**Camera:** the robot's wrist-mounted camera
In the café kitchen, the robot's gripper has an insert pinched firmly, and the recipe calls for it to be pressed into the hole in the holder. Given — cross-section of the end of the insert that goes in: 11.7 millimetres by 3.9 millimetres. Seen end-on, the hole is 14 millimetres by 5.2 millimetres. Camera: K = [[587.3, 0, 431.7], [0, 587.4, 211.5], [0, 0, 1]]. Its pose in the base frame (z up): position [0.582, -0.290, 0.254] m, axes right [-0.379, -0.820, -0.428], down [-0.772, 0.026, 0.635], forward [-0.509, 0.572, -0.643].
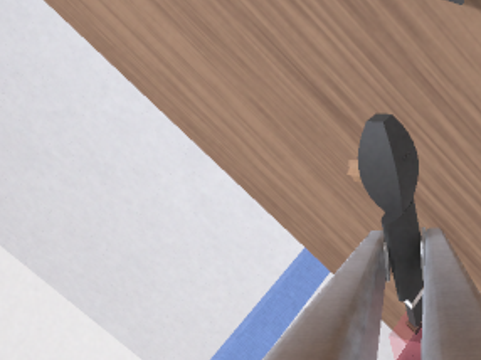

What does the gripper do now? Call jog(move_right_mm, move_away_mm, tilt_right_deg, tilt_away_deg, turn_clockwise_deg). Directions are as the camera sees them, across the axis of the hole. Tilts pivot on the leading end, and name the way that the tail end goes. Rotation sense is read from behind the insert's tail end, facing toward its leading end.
jog(-0.1, -0.1, 0, 0, 0)
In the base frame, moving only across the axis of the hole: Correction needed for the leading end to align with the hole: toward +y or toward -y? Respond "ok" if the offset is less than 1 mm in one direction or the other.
ok
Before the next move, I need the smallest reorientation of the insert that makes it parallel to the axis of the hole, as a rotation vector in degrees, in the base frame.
[0, 0, 0]
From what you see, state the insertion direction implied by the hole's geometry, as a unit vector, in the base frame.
[-0.97, 0.20, 0.15]
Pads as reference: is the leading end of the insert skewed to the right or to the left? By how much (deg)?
5.7 deg right
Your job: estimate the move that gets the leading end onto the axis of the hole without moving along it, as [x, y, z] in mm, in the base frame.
[0.0, 0.0, 0.1]
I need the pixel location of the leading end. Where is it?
(419, 315)
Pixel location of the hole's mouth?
(419, 317)
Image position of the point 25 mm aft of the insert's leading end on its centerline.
(406, 251)
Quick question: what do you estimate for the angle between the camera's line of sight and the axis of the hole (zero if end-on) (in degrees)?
49.6
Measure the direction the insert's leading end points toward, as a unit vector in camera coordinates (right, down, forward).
[0.14, 0.85, 0.51]
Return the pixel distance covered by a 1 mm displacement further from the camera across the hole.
2.1
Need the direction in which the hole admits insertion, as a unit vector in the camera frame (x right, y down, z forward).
[0.14, 0.85, 0.51]
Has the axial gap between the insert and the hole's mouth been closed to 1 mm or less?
yes
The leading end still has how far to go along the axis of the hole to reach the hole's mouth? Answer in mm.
1 mm
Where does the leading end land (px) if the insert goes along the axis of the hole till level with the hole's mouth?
(419, 317)
